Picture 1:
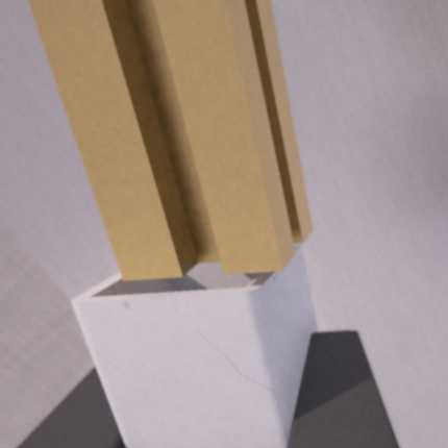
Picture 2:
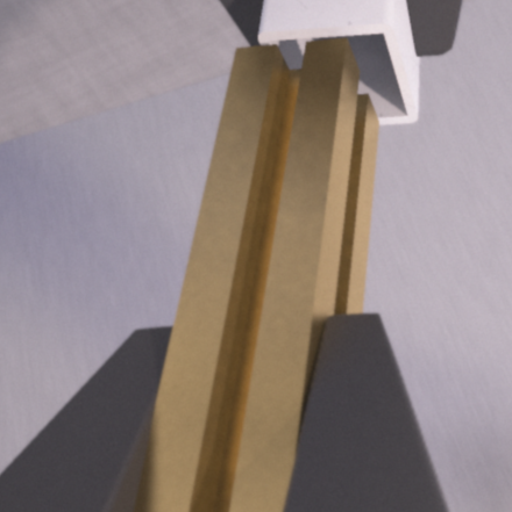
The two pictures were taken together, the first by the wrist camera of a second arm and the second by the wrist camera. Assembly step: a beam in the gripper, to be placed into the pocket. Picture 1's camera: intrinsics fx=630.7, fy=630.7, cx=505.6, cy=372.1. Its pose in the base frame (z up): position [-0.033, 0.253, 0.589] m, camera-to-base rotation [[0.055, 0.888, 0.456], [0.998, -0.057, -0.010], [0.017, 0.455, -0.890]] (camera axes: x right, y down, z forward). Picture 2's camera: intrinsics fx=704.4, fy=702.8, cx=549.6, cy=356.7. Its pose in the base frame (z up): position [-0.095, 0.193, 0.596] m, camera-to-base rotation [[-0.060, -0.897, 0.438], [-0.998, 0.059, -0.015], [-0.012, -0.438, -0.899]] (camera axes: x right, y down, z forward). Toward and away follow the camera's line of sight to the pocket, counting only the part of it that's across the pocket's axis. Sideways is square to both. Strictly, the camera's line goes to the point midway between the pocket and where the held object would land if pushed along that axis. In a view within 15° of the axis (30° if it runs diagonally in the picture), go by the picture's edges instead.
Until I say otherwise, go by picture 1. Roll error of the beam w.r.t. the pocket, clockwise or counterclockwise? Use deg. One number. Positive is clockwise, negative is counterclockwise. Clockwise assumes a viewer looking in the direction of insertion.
-2
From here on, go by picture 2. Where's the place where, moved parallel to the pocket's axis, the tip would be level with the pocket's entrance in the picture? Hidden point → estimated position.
(313, 77)
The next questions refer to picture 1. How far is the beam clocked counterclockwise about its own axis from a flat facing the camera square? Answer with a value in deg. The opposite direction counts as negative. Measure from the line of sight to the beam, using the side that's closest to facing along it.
-21
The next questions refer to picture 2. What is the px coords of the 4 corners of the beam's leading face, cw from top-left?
(236, 47), (347, 37), (379, 121), (282, 130)
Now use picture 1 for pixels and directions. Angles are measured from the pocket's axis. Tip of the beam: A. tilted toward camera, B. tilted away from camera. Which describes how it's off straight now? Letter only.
B
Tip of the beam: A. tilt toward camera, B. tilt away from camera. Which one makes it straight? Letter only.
A
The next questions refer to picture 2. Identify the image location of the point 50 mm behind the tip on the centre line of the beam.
(263, 413)
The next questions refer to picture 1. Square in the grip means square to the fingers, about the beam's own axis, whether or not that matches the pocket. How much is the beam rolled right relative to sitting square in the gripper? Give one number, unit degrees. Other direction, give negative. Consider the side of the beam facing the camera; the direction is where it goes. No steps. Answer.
2
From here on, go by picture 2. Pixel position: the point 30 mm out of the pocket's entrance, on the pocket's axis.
(329, 256)
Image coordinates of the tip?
(312, 87)
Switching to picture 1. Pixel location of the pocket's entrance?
(198, 269)
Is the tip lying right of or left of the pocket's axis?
Right
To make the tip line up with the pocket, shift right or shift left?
Left
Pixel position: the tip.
(228, 252)
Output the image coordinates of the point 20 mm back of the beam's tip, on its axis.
(174, 40)
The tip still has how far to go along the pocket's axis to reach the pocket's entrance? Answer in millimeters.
2 mm
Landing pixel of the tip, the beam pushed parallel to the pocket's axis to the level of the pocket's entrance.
(232, 270)
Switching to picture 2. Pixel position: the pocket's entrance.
(343, 81)
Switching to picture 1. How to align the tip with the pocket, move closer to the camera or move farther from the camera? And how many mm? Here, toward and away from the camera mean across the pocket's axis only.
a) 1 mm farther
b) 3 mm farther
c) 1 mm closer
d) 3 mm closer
b
